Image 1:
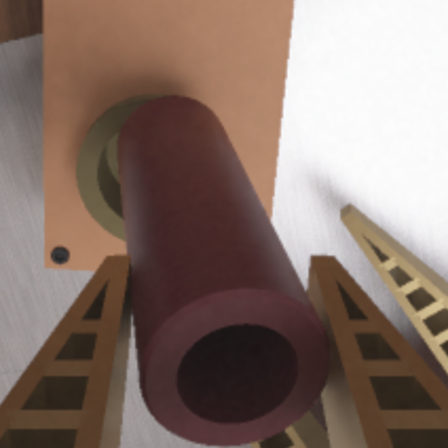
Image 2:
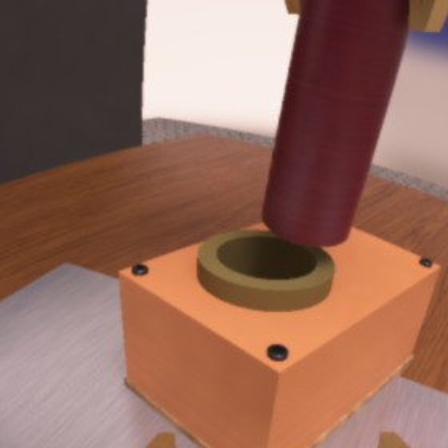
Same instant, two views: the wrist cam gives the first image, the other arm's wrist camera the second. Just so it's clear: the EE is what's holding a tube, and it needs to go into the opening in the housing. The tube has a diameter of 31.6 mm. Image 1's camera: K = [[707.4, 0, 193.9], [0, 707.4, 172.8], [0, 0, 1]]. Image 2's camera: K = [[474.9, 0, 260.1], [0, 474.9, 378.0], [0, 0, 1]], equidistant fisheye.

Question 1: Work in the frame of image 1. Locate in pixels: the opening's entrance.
[154, 176]
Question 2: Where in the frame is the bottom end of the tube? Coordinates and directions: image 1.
[172, 148]
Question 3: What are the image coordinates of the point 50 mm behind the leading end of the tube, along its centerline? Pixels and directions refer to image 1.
[196, 231]
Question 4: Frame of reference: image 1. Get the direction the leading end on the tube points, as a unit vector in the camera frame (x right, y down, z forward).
[-0.14, -0.40, 0.91]
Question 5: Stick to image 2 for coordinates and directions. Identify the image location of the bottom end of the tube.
[305, 222]
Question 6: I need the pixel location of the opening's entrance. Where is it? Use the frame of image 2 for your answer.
[266, 256]
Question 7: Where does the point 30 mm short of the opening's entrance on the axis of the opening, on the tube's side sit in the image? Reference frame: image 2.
[277, 173]
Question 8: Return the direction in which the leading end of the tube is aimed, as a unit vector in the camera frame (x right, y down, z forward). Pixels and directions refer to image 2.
[-0.15, 0.65, 0.74]
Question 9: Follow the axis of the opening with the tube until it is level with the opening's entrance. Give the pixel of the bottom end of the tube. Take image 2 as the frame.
[301, 252]
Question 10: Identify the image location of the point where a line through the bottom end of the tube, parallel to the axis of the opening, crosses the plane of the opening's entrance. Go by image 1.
[173, 137]
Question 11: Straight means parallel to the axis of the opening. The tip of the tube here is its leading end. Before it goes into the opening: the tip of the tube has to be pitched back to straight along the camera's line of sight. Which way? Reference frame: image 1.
Away from the lens
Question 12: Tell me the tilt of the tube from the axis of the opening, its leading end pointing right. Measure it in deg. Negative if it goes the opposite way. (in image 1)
-8
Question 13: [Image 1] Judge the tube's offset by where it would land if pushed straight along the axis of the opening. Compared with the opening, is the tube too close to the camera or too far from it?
Too close
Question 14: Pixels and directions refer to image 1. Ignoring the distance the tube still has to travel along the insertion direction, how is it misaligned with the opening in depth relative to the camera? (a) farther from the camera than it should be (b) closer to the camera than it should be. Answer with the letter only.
b
